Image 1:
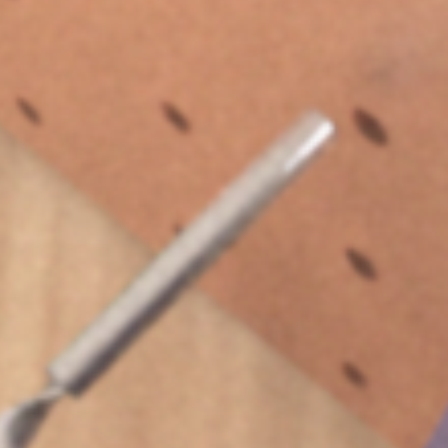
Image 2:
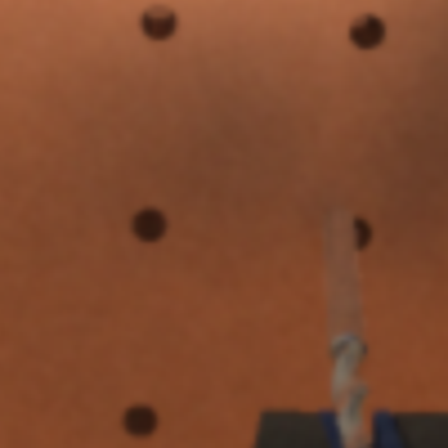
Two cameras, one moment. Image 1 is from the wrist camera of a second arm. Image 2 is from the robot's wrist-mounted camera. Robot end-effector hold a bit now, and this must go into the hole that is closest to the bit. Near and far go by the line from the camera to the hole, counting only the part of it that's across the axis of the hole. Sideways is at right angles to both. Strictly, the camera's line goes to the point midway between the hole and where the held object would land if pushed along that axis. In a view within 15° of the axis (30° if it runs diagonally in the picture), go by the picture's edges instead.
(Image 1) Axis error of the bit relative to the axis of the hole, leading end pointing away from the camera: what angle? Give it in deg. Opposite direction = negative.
-11
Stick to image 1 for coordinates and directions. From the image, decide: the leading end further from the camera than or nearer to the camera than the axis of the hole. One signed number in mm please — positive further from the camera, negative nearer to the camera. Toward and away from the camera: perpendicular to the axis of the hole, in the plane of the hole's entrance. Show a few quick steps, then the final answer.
Image 1: leading end at [325, 120], hole at [369, 127]
Image 2: leading end at [337, 221], hole at [354, 234]
Let g be the gap along the axis, d the offset away from image 1's camera, and s the offset downward in image 1
s ≈ -2.6 mm
In image 1 it looks 2.0 mm out along the axis: 0.91 g + 0.42 d = 2.0
In image 2 it looks -1.1 mm across the axis (right is positive): -0.71 d + 0.7 s = -1.1
Solving: g = 2.7 mm, d = -1.0 mm
Answer: -1.0
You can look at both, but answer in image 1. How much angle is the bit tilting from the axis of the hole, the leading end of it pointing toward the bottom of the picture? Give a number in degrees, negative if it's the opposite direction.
-2
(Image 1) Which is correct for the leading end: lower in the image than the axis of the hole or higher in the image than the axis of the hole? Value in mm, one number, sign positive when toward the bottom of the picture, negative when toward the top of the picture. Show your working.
Leading end at [325, 120], hole at [369, 127]
Gap along the axis ≈ 2.6 mm
Pushed straight in, it lands at [350, 97]
Its miss has a component of 35.5 px toward the top of the picture
Scale that way ≈ 13.77 px/mm
Offset = 35.5 / 13.77 = 2.6 mm
Answer: -2.6
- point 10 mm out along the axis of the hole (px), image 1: [277, 215]
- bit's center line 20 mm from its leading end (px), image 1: [128, 317]
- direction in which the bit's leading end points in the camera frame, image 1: [0.69, -0.70, 0.20]
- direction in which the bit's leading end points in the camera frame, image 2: [0.04, -0.35, 0.93]
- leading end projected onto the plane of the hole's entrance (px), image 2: [335, 215]
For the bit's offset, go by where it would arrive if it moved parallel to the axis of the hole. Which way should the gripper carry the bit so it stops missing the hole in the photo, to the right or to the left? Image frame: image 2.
It should carry it to the right.
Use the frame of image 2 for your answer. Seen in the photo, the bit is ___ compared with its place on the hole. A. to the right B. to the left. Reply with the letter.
B
